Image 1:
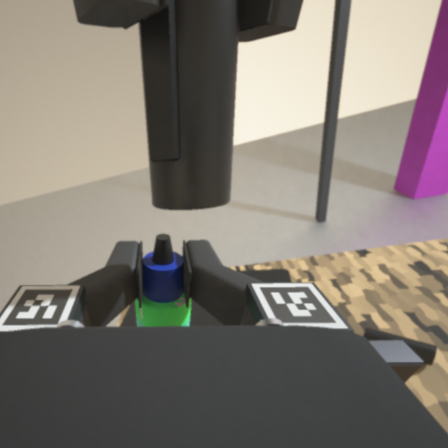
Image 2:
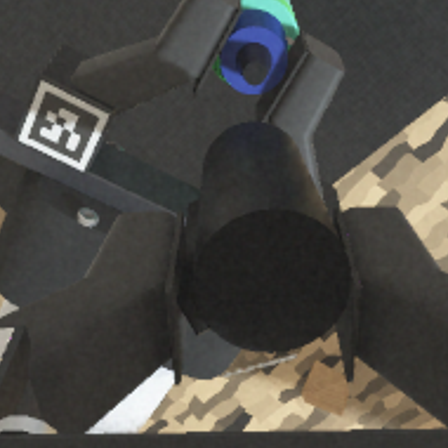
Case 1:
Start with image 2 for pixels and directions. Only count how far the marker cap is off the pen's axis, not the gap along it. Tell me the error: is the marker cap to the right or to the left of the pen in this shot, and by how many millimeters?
To the left, 1 millimeter
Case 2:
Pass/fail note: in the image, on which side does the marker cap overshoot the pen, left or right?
Left
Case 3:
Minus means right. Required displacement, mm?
-1 mm
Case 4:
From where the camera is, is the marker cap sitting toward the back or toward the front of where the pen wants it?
back
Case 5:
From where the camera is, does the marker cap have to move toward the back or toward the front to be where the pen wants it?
front
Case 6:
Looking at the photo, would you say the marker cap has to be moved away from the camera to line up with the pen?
No
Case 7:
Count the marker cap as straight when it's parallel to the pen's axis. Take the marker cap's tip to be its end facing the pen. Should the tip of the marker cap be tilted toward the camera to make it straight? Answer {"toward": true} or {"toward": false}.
{"toward": true}
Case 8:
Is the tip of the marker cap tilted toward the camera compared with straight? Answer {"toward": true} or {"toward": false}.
{"toward": false}
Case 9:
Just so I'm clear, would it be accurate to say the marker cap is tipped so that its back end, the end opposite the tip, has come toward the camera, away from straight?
Yes
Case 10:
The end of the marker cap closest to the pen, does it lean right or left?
It leans left.
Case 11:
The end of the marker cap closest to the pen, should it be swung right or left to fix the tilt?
It should be swung right.
